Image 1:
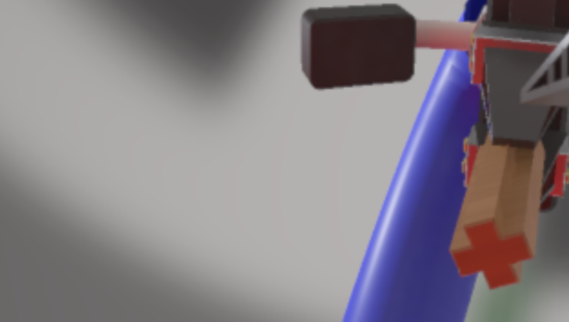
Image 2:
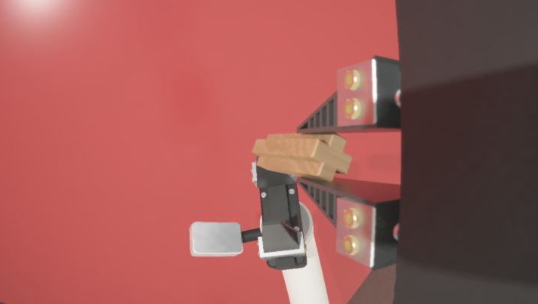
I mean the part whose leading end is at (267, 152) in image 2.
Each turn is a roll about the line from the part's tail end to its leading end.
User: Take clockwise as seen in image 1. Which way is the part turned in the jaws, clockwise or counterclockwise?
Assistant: counterclockwise
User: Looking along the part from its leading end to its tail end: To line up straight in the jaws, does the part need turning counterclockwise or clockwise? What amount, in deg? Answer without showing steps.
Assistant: clockwise, 24°
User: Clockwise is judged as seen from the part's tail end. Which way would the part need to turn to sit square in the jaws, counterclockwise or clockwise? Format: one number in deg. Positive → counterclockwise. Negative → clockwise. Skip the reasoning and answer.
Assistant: 24
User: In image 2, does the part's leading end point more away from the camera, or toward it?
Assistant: away
